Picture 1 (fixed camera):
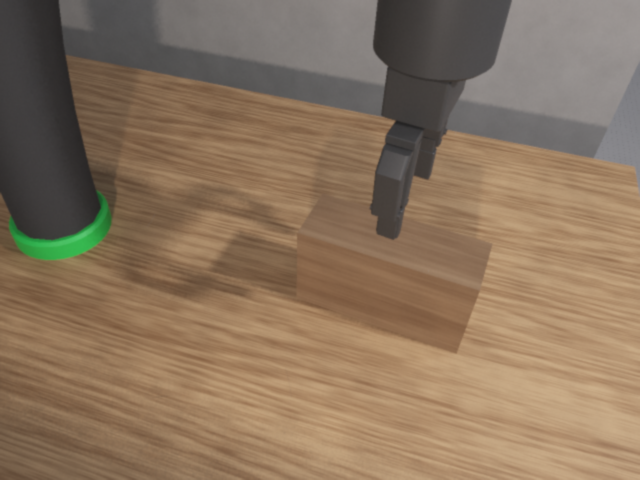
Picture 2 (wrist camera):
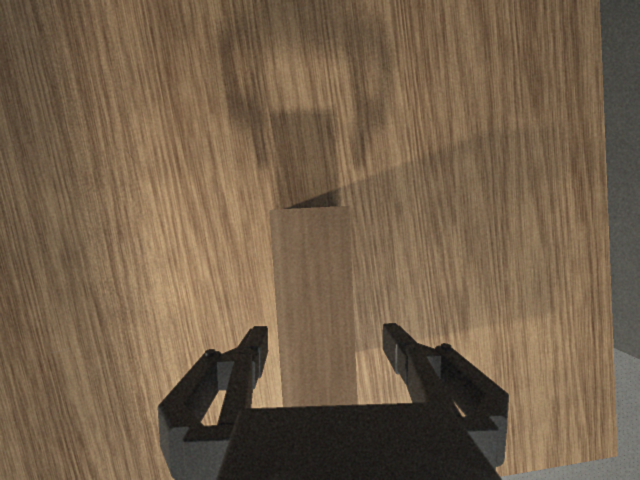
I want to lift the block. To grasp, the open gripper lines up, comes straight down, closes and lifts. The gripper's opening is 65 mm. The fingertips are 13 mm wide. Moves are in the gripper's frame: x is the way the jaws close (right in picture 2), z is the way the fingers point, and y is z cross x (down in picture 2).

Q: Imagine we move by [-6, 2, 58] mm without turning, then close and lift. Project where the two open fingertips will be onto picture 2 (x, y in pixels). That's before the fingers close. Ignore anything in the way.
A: [270, 308] and [355, 306]

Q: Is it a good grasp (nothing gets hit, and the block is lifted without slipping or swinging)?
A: Yes

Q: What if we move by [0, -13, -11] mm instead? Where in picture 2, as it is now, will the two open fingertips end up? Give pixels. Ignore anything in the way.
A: [264, 324] and [388, 321]

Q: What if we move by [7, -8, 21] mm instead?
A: [282, 311] and [384, 310]

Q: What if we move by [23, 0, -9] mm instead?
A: [309, 345] and [428, 342]
